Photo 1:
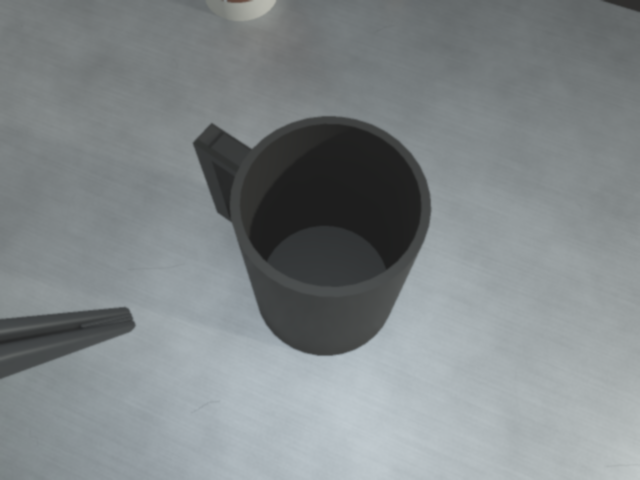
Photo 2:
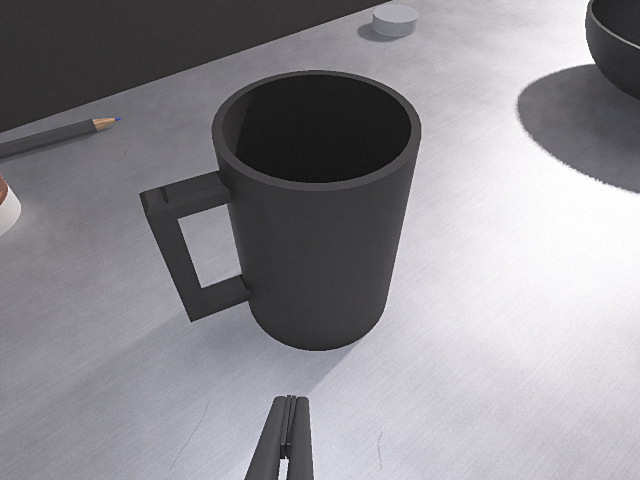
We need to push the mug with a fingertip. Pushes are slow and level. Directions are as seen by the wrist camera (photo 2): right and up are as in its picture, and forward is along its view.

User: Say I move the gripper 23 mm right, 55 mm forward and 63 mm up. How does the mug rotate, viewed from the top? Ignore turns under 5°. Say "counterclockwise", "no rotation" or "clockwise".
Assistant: counterclockwise
